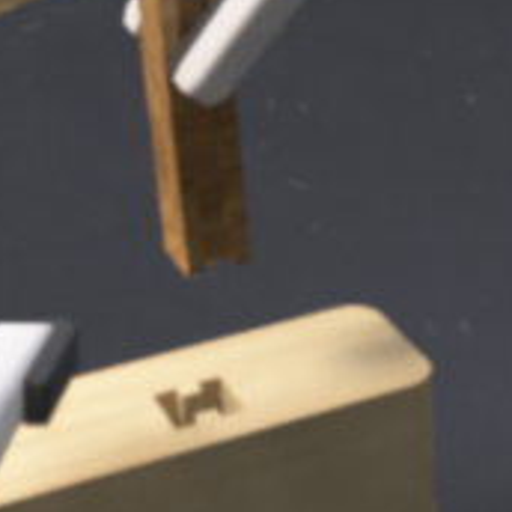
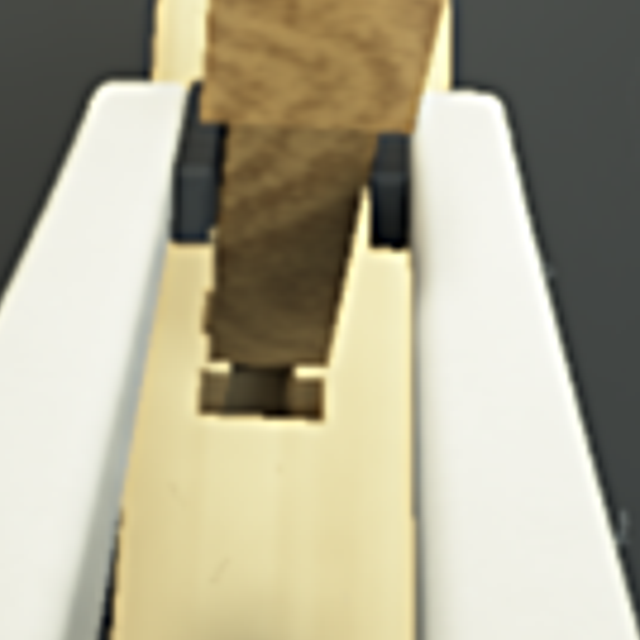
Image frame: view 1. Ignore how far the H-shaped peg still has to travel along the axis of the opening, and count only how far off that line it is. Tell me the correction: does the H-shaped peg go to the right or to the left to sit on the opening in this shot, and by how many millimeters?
To the left, 3 millimeters
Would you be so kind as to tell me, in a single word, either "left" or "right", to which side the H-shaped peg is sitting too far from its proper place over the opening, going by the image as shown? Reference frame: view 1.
right
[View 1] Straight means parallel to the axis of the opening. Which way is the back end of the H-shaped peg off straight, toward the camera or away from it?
Toward the camera, by 2°.
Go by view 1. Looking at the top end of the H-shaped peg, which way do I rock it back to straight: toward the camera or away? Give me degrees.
Away from the camera, 2°
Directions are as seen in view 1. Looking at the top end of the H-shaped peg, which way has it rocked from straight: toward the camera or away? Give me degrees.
Toward the camera, 2°
